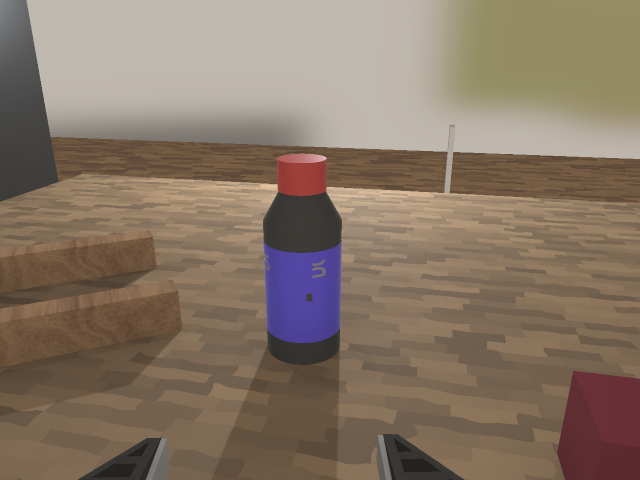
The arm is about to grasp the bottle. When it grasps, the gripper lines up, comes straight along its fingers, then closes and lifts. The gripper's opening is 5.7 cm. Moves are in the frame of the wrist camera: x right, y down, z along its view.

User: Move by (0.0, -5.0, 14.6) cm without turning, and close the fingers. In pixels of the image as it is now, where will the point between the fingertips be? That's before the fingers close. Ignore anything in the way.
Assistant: (297, 254)

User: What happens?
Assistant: A finger catches its edge, and pushes it aside.
